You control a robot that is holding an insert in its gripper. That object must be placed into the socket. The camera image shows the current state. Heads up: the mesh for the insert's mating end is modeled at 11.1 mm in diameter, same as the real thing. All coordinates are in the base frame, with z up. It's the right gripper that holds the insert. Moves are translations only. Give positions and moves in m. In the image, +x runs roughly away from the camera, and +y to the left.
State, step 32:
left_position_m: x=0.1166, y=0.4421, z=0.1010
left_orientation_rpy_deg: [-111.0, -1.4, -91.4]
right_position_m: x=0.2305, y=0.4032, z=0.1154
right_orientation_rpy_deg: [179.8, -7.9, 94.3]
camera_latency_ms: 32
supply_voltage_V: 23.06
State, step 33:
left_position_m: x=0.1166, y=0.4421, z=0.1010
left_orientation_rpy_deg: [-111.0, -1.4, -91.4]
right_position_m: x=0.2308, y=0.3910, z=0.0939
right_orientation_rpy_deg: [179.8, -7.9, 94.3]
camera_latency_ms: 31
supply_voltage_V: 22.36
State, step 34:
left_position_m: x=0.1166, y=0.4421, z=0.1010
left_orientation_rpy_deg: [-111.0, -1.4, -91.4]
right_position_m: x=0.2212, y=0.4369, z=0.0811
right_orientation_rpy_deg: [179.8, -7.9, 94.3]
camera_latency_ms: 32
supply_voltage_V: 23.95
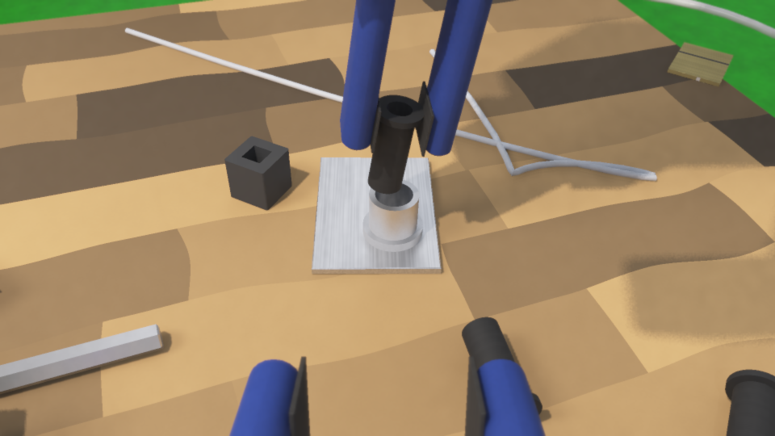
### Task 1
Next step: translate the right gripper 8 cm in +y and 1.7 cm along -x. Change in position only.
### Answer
x=-0.0170, y=0.0800, z=0.0000
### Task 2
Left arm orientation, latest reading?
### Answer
[-111.0, -1.4, -91.4]
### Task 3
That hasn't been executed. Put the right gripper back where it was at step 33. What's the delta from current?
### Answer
x=0.0096, y=-0.0459, z=0.0128
